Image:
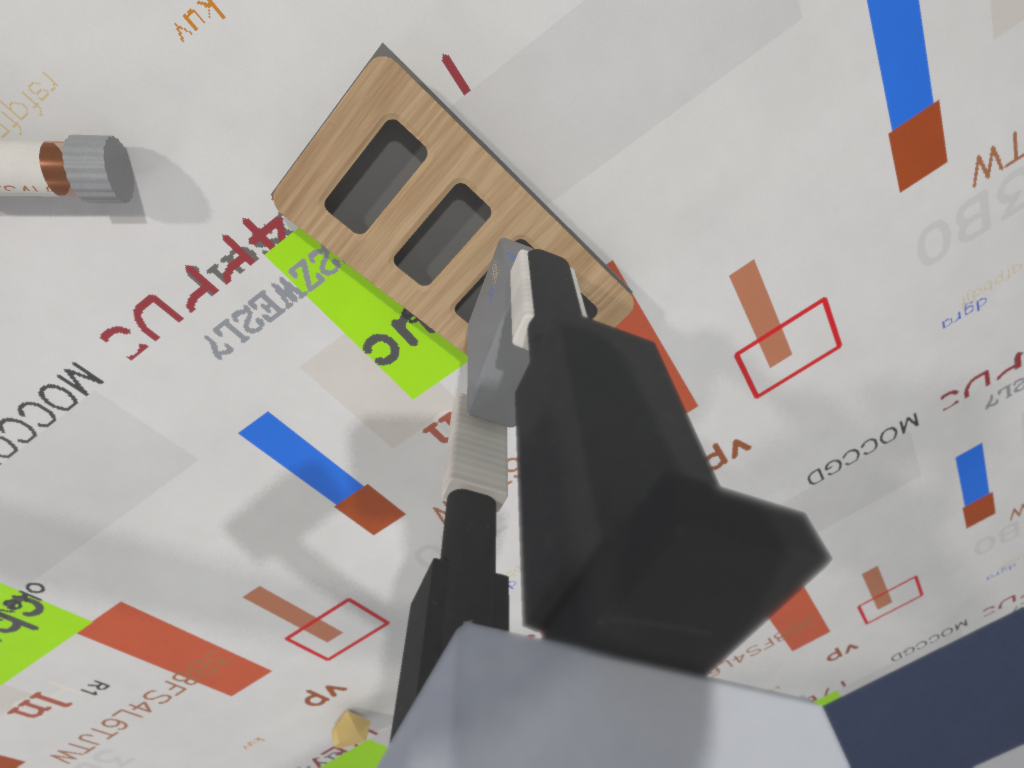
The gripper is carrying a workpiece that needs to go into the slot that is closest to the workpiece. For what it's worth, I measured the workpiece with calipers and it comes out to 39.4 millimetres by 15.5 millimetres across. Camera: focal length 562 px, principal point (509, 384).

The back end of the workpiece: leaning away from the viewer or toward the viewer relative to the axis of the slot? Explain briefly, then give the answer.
If it were straight, the workpiece would be seen about 22° from end-on
It's seen about 15° from end-on
Its back end leans 22 - 15 = 7° toward the viewer, so its tip points away from the viewer
So: toward

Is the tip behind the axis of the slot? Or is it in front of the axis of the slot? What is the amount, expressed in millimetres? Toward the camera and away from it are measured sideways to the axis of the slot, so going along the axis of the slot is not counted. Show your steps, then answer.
Tip at (501, 289), slot at (501, 288)
Gap along the axis ≈ 8.2 mm
Pushed straight in, it lands at (498, 282)
Its miss has a component of 6.0 px toward the viewer
Scale that way ≈ 2.29 px/mm
Offset = 6.0 / 2.29 = 2.6 mm
So: in front, 2.6 mm

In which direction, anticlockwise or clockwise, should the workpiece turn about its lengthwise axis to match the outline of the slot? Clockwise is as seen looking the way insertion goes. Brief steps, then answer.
Across its tip, its midline runs from (485, 283) to (517, 295)
Matched to the slot, that would run from (488, 278) to (513, 300)
So it's rolled about 22° anticlockwise
So: clockwise

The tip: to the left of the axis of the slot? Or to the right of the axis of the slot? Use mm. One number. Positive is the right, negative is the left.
-0.1

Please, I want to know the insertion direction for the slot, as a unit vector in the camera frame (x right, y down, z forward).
[-0.14, -0.50, 0.86]

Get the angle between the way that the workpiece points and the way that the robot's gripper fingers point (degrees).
10 degrees
